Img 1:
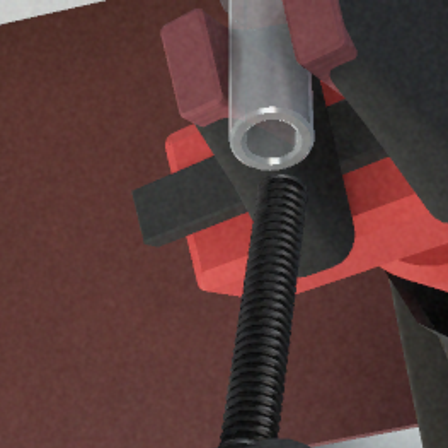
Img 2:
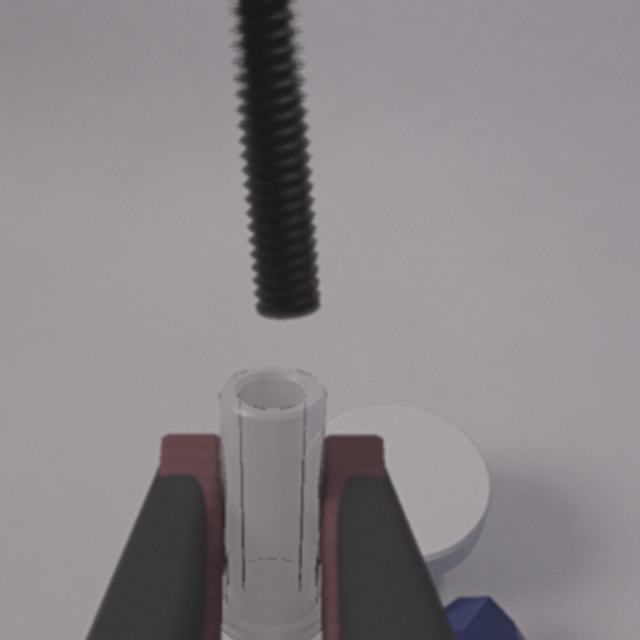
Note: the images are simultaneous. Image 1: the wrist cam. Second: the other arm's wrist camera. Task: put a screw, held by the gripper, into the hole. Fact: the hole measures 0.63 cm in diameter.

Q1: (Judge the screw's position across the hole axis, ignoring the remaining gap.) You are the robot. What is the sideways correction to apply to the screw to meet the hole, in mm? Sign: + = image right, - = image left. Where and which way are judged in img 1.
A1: -1.2 mm
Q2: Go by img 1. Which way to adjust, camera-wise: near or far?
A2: Far.
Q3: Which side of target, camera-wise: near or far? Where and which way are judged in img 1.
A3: Near.
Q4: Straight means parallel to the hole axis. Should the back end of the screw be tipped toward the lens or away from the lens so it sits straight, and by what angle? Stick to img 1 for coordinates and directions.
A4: Away from the lens, 2.5°
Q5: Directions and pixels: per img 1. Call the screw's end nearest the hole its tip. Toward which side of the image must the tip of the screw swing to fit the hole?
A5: Left
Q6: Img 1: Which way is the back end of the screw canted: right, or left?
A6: It's canted left.
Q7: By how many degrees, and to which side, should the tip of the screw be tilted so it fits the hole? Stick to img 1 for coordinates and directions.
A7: 7.2° to the left
